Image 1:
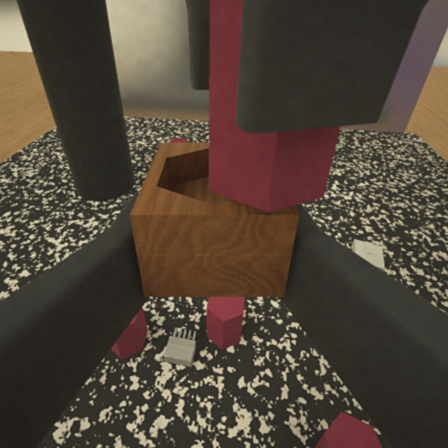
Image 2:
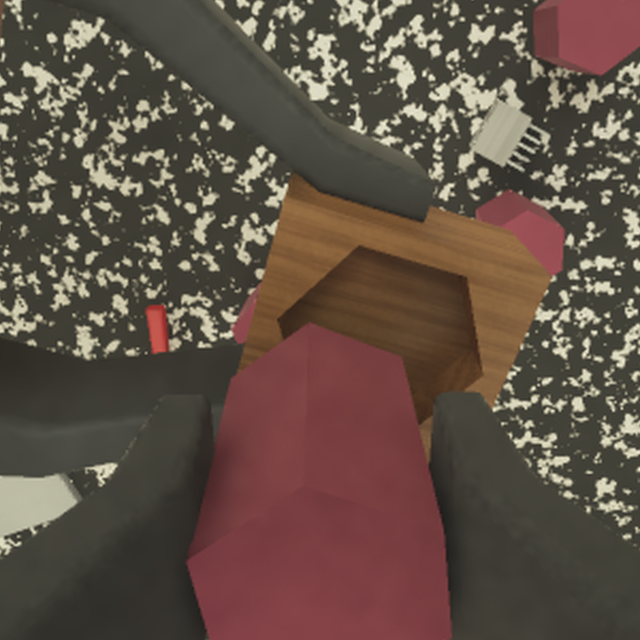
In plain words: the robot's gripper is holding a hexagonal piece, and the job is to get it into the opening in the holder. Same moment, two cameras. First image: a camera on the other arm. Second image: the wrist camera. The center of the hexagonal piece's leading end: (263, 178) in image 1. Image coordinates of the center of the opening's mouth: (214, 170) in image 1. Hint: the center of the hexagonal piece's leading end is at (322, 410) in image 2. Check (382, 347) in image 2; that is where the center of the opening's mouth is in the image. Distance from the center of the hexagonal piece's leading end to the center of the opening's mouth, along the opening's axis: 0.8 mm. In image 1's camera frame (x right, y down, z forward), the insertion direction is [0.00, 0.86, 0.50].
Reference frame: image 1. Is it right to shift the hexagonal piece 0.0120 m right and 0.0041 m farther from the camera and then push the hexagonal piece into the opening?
No. That move goes the wrong way. Turn the hexagonal piece 6 deg counterclockwise, as seen from its rear end. Move the hexagonal piece 0.0120 m left and 0.0041 m farther from the camera. Then slide it straight in.
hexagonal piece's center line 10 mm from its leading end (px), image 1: (268, 137)
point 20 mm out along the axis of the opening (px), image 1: (214, 88)
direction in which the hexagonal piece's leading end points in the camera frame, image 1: [-0.02, 0.88, 0.48]
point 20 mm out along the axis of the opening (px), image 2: (393, 421)
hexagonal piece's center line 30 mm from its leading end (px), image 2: (324, 558)
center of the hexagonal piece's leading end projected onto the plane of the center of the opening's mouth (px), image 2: (323, 407)
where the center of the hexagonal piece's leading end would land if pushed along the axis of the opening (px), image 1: (263, 181)
